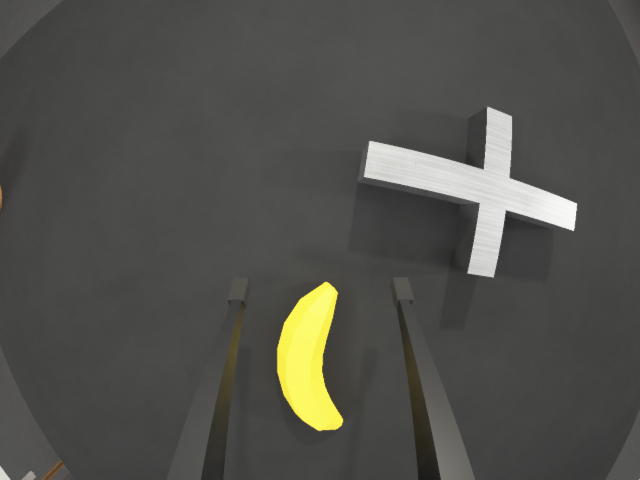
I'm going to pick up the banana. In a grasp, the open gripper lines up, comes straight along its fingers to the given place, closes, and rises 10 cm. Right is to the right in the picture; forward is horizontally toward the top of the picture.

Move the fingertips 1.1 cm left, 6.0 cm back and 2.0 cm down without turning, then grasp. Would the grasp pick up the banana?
Yes
